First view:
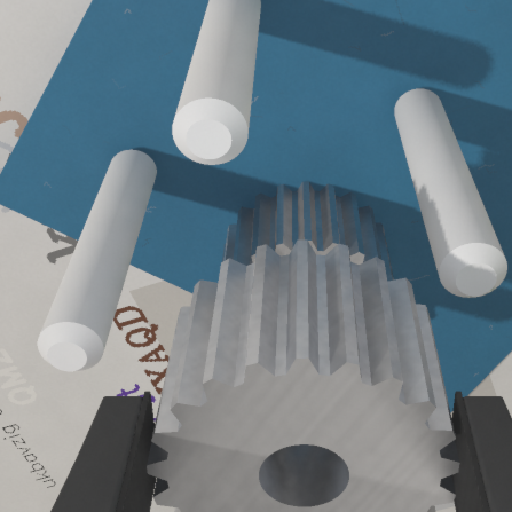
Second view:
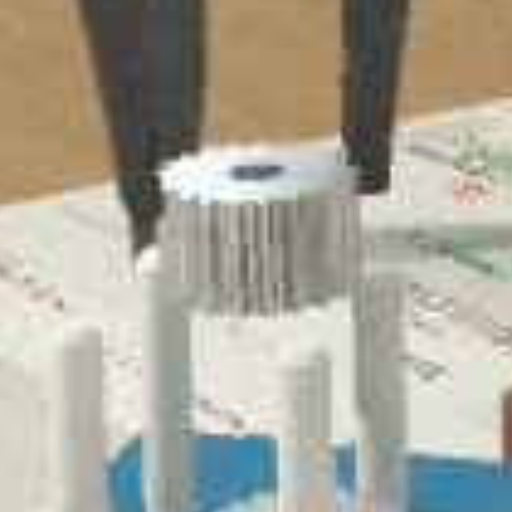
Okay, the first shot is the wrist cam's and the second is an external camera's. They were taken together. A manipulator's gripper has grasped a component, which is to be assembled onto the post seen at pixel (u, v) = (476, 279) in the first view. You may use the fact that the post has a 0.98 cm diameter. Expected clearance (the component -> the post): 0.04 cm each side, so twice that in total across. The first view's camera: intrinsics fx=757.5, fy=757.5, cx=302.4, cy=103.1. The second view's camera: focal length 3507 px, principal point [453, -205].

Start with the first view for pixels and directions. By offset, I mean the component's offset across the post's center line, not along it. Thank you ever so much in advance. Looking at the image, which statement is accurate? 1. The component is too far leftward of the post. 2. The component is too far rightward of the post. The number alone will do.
1
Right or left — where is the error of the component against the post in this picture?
Left
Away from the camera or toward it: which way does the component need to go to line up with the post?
toward
